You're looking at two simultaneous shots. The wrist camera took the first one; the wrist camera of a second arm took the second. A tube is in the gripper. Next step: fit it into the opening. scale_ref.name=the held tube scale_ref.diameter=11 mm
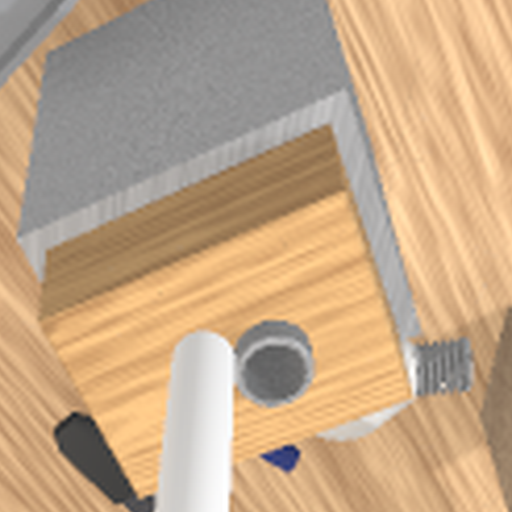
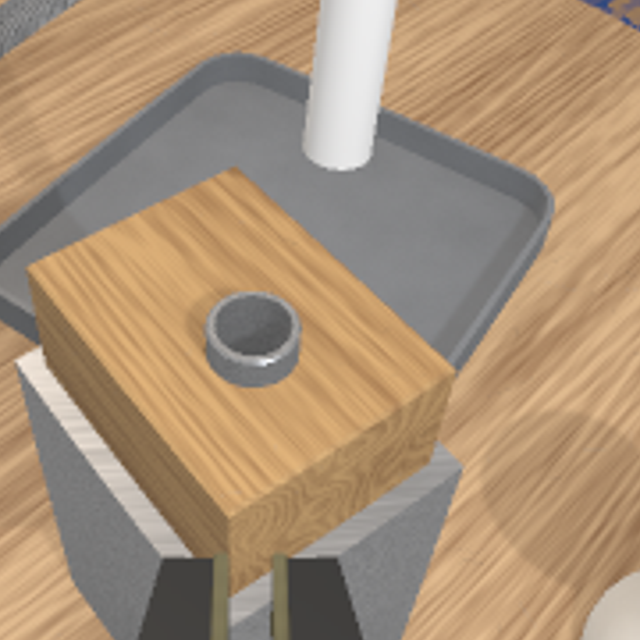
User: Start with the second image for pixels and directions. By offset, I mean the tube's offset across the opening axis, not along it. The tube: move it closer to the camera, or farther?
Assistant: Closer
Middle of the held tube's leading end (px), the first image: (203, 360)
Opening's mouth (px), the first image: (274, 373)
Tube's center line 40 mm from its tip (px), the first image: (193, 490)
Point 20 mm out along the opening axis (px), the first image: (281, 433)
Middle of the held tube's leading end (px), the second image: (337, 149)
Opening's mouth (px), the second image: (253, 325)
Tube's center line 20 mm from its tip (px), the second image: (352, 41)
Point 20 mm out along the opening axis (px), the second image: (256, 238)
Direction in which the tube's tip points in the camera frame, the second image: [-0.07, 0.74, 0.66]
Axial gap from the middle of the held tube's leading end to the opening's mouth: 22.2 mm
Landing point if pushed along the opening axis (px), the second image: (326, 245)
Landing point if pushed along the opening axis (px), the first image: (200, 295)
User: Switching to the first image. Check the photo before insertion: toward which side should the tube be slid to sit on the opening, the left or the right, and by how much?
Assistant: The right, 12.9 mm
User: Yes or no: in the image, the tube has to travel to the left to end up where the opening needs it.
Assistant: No
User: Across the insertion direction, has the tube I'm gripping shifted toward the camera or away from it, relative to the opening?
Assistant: It has shifted toward the camera.
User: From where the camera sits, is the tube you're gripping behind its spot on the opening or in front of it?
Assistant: In front
